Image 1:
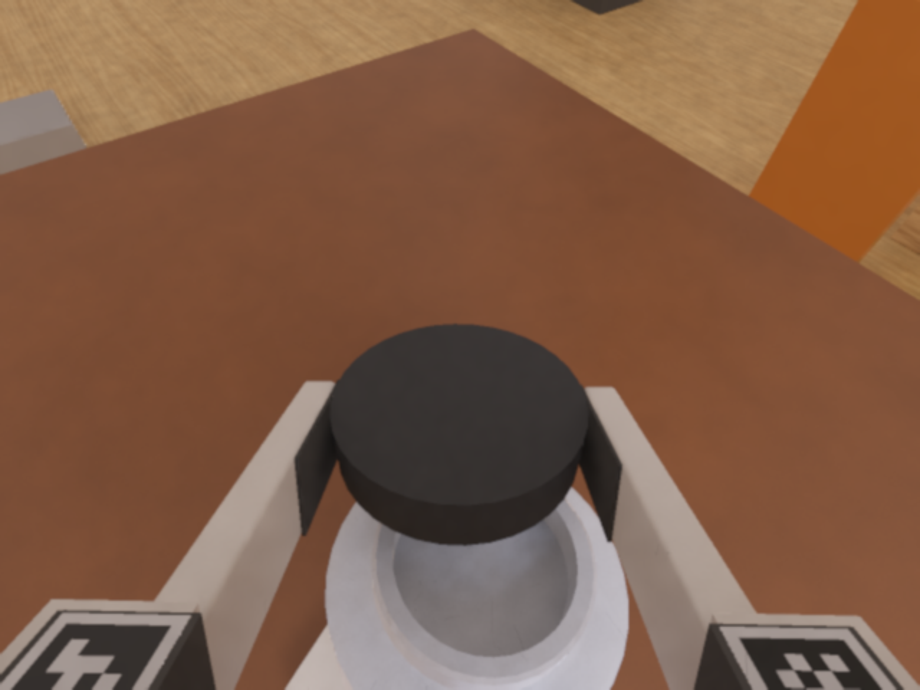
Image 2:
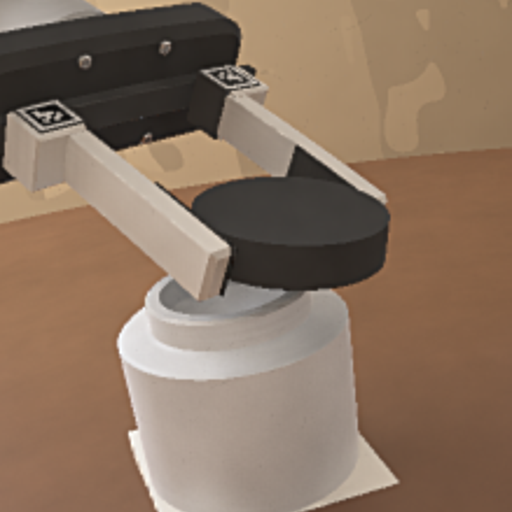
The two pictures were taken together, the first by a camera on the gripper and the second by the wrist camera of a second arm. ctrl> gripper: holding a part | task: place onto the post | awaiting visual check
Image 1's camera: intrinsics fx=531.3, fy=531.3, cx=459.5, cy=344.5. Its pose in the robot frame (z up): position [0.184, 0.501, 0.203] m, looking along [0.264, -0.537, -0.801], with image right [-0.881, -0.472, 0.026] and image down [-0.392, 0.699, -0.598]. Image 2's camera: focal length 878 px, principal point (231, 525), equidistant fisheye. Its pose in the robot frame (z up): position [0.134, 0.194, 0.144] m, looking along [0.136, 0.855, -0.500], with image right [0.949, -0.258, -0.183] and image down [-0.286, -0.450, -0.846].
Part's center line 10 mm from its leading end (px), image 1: (459, 409)
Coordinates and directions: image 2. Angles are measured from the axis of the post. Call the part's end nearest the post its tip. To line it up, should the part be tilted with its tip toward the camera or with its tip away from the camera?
Tilt it 3.0° with its tip toward the camera.
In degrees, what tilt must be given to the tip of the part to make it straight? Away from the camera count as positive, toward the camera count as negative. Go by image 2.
-3.0°
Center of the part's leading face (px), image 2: (288, 249)
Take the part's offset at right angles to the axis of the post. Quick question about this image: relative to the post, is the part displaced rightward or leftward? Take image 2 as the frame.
It's displaced rightward.
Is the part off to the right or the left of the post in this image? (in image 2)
The right
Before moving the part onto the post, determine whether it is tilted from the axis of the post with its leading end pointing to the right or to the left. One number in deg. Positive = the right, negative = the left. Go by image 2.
-8.9
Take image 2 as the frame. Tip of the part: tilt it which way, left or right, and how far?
8.9° to the right
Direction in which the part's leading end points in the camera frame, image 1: [-0.02, 0.79, 0.61]
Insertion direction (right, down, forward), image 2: [0.14, 0.77, 0.62]
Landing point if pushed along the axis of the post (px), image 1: (453, 467)
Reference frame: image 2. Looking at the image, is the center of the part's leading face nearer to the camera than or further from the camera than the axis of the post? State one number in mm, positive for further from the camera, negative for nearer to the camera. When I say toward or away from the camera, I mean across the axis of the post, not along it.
-11.3
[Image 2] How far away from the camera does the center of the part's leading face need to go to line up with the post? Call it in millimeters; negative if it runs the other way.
11.3
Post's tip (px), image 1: (485, 552)
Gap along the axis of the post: 13.9 mm
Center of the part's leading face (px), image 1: (458, 438)
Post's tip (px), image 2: (226, 285)
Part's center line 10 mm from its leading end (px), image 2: (290, 219)
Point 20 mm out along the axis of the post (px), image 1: (498, 513)
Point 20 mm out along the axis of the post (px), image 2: (216, 228)
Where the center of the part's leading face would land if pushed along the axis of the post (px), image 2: (293, 290)
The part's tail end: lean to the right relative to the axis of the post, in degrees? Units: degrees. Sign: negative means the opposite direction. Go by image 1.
-6.2
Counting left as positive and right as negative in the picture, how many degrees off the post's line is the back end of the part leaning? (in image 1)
6.2°
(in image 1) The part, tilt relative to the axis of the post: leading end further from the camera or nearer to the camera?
Nearer
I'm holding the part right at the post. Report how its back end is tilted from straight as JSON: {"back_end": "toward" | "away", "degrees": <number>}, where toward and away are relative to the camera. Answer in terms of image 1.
{"back_end": "away", "degrees": 7.1}
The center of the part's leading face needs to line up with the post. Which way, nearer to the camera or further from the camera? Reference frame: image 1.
Nearer
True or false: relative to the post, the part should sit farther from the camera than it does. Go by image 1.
False
